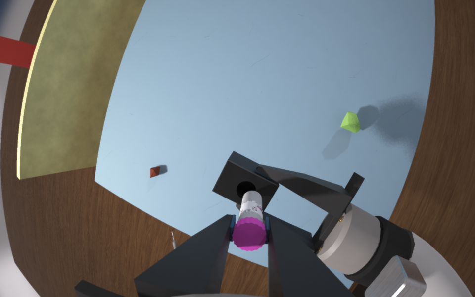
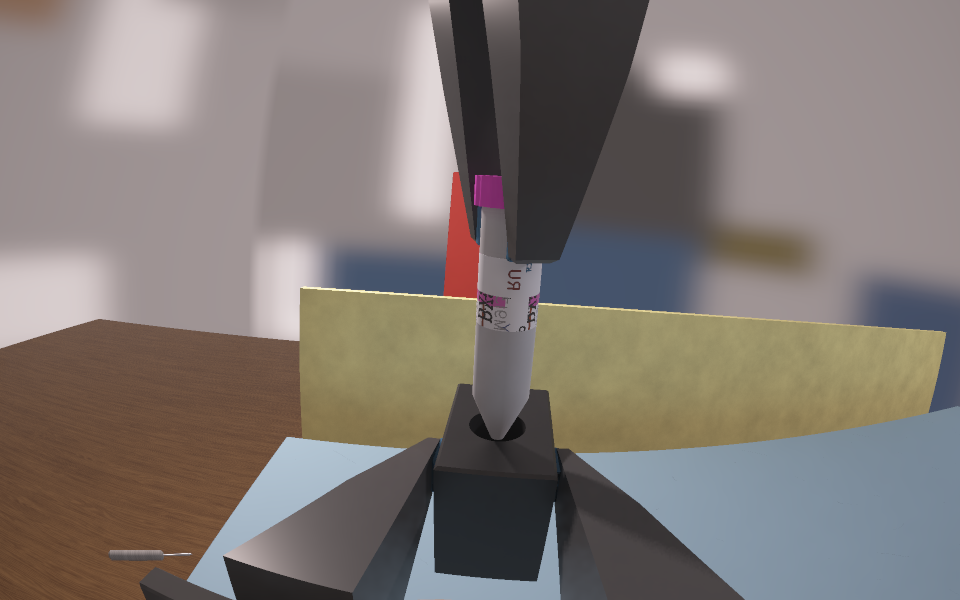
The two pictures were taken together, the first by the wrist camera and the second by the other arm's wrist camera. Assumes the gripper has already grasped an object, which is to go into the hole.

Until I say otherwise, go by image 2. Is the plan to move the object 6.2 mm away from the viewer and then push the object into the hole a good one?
Yes. It's already straight, so go ahead.
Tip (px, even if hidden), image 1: (252, 193)
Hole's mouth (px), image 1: (246, 190)
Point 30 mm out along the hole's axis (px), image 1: (244, 204)
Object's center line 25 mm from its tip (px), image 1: (251, 205)
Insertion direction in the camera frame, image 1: [0.09, -0.15, 0.98]
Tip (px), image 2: (497, 436)
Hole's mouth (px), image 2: (497, 425)
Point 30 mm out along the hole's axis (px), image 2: (505, 331)
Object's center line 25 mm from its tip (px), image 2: (503, 356)
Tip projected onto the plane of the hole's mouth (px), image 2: (497, 436)
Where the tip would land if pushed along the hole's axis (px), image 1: (252, 193)
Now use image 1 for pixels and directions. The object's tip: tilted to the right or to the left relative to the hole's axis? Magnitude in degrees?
0 degrees
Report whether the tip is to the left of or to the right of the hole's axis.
Right
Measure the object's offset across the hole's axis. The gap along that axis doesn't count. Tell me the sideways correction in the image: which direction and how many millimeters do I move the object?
Left, 5.8 mm
